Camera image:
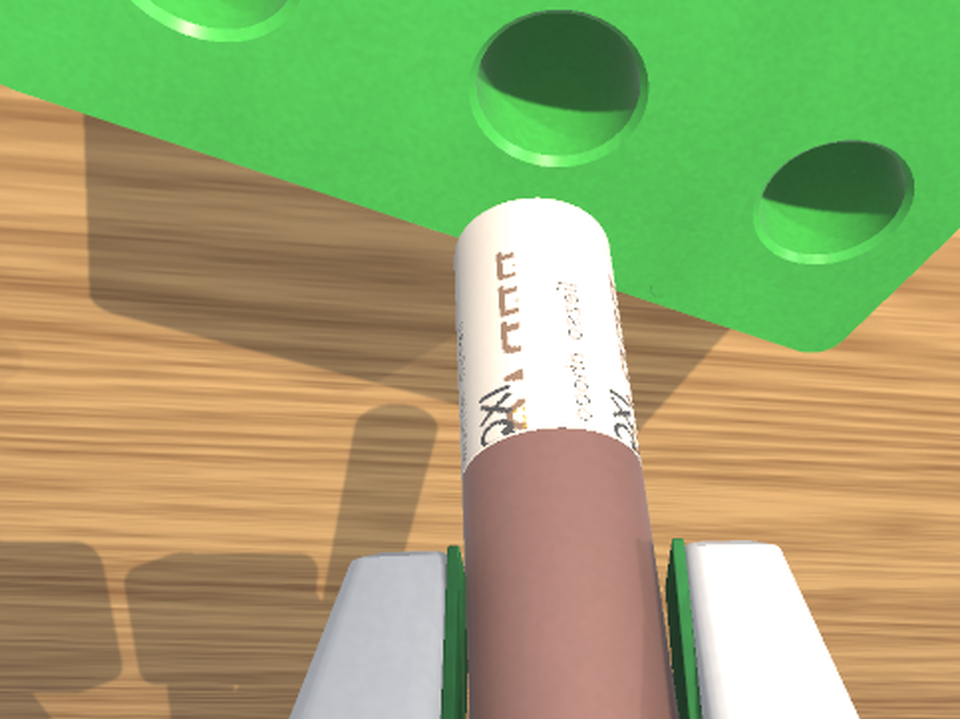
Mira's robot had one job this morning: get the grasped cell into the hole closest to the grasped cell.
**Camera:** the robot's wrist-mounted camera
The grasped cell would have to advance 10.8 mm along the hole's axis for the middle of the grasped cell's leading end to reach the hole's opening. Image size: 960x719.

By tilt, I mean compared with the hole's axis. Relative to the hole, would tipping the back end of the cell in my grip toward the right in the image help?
No
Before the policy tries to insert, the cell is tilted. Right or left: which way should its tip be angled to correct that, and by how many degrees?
Right, 3 degrees
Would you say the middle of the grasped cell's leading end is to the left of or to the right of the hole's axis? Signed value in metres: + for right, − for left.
-0.0028
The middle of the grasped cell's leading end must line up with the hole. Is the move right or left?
Right
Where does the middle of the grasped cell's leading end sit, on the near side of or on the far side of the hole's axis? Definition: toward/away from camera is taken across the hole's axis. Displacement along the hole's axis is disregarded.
Far side
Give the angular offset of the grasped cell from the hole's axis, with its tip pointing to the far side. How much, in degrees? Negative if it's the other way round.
0
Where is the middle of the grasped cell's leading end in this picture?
(532, 255)
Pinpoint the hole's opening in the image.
(558, 94)
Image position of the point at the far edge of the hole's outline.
(559, 160)
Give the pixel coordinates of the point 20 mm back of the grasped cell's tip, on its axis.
(548, 430)
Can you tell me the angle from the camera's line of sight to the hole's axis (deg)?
36
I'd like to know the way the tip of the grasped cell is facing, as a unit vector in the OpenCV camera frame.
[-0.09, -0.84, 0.54]
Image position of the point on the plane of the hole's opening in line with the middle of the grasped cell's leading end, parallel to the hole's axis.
(531, 177)
